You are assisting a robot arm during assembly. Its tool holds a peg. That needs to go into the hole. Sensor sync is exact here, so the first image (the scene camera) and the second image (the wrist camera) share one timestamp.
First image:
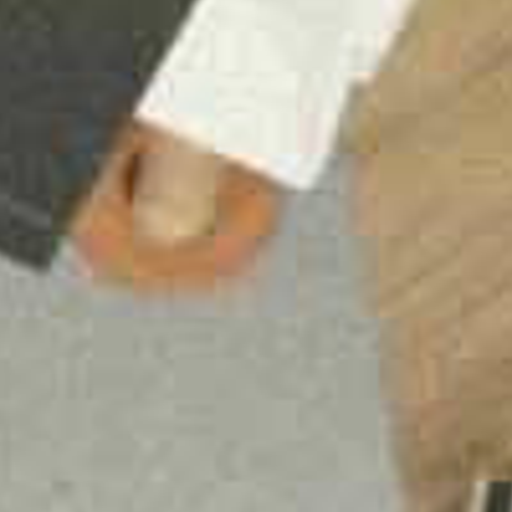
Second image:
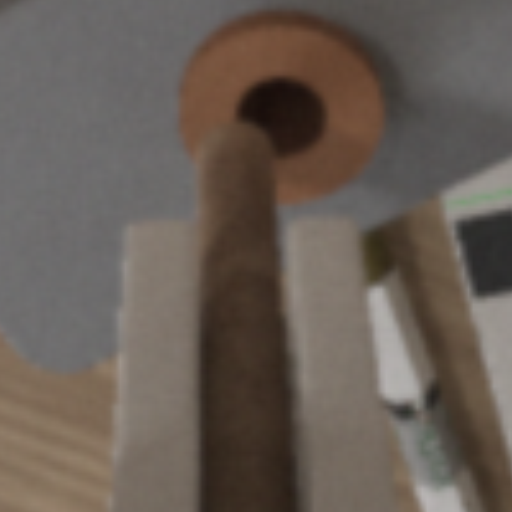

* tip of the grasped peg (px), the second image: (235, 153)
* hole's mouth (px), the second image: (280, 117)
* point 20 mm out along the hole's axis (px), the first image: (189, 45)

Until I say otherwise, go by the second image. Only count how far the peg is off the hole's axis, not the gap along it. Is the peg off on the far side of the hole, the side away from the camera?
Yes

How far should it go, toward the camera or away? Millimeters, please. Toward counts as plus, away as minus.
+1.8 mm
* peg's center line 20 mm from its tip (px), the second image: (241, 317)
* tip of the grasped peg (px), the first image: (171, 210)

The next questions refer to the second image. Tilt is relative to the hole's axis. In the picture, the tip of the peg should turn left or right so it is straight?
right

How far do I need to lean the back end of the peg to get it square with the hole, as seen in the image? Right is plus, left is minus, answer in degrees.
-3°
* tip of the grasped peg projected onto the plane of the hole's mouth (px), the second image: (236, 135)
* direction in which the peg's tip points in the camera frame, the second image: [-0.04, -0.44, 0.90]
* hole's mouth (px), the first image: (168, 183)

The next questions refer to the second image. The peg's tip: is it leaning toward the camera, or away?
toward

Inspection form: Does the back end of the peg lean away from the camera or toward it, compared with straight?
The back end leans 2° away from the camera.
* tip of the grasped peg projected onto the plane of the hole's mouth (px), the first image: (169, 227)
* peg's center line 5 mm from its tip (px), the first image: (180, 174)
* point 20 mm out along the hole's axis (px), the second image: (278, 266)

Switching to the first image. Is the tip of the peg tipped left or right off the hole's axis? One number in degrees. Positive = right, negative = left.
-3
